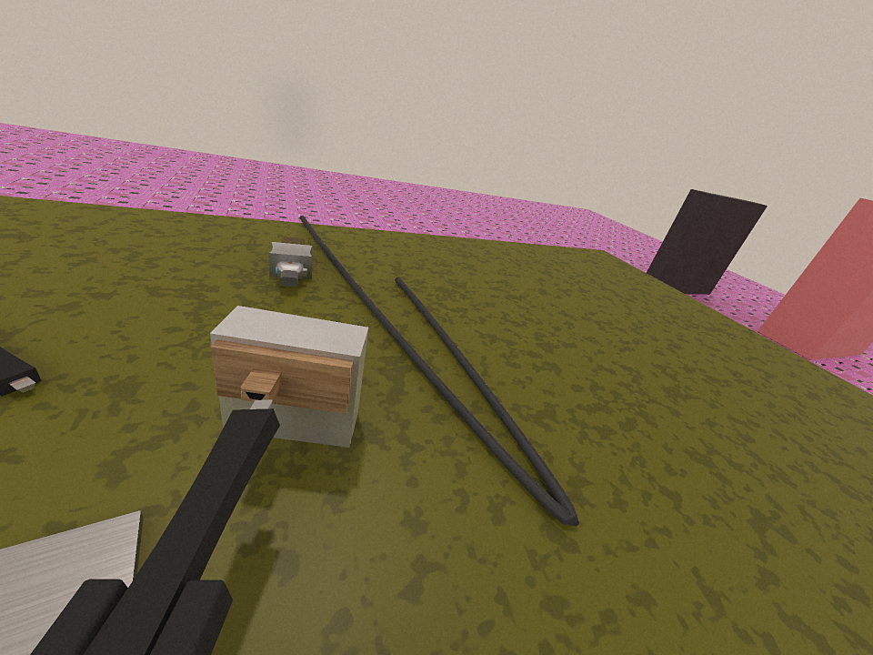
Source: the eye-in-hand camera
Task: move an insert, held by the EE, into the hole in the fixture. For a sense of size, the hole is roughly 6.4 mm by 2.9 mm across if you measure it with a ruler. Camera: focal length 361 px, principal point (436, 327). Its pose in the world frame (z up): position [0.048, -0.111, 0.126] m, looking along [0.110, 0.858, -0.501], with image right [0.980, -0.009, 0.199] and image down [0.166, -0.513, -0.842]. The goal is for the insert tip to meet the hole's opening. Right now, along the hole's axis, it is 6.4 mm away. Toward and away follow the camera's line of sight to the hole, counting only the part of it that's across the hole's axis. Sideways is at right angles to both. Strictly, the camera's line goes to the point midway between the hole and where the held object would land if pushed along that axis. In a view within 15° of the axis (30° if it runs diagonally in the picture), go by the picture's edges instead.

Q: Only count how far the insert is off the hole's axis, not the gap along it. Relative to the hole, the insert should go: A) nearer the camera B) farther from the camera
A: B
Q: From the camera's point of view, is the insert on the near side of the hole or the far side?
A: The near side.
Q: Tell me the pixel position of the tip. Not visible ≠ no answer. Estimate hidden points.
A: (265, 402)
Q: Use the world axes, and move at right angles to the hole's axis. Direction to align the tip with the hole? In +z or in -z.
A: -z
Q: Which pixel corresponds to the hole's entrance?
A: (255, 396)
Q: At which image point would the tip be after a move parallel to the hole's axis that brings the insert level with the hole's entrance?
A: (273, 388)
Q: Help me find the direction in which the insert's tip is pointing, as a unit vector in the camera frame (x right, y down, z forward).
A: [0.00, -0.55, 0.83]
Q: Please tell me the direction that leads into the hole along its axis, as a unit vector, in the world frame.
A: [0.00, 1.00, 0.00]
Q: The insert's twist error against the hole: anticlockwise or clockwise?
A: The twist error is anticlockwise.
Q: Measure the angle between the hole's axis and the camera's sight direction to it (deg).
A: 48 degrees
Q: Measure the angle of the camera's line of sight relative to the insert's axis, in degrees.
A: 50 degrees
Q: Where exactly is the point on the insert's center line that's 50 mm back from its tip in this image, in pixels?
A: (160, 593)
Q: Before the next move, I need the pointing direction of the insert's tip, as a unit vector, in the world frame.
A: [0.00, 1.00, 0.05]
